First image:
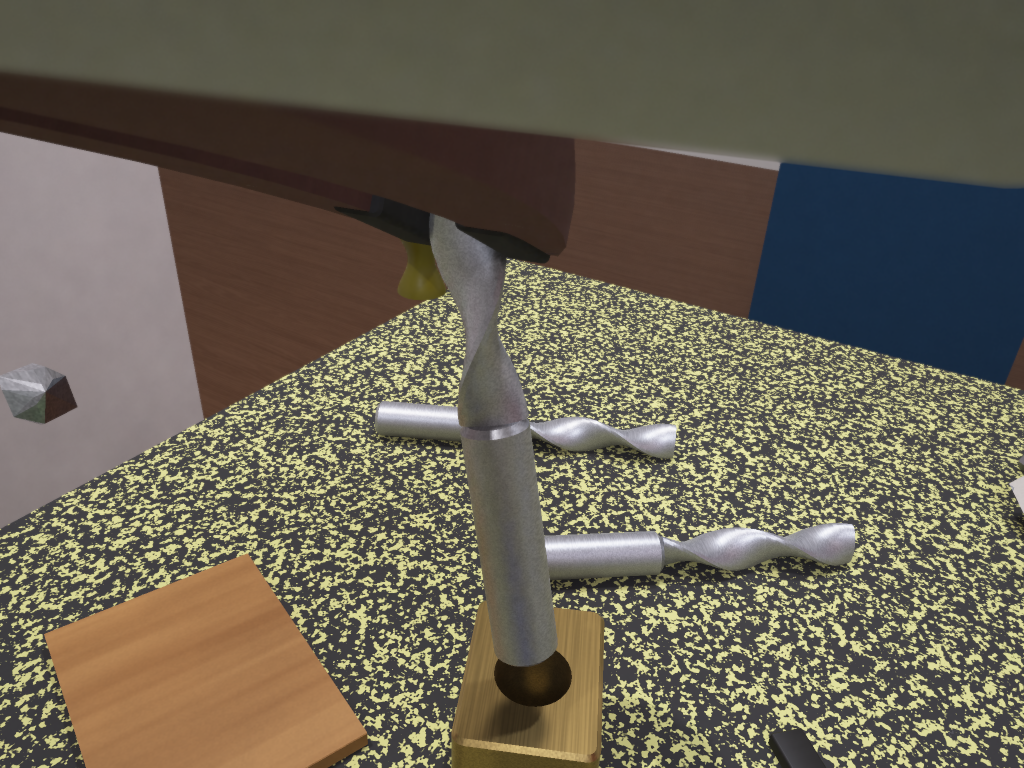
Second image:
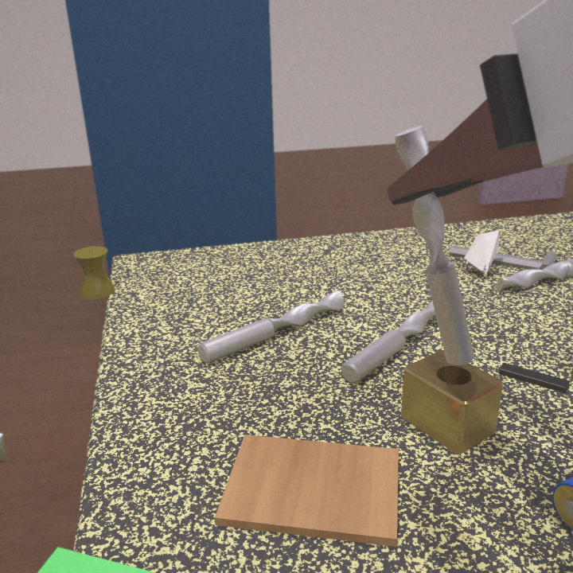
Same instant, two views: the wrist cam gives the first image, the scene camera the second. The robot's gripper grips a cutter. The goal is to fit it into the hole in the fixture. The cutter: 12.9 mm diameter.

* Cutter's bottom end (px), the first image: [526, 650]
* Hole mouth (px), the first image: [532, 673]
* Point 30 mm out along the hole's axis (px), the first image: [541, 567]
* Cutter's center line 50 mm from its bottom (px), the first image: [493, 418]
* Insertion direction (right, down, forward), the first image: [-0.04, 0.87, 0.50]
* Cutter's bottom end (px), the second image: [460, 359]
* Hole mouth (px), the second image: [454, 375]
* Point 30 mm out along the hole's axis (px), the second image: [459, 320]
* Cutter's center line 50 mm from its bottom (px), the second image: [439, 264]
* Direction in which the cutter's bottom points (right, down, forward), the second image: [0.29, 0.88, 0.37]
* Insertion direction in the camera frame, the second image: [0.02, 0.90, 0.43]
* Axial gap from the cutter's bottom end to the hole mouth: 0.0111 m
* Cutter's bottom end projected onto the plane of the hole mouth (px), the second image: [458, 379]
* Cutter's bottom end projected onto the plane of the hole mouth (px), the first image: [523, 687]
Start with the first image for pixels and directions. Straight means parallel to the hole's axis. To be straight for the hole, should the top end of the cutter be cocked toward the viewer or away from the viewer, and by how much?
Toward the viewer, 12°
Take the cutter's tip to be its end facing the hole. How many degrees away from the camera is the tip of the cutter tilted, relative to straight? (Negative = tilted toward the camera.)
-12°
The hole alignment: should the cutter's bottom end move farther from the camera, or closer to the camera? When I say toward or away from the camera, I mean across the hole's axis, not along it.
Farther
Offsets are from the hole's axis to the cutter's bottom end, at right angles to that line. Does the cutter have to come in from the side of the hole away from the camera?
No
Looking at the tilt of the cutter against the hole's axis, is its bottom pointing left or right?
Right
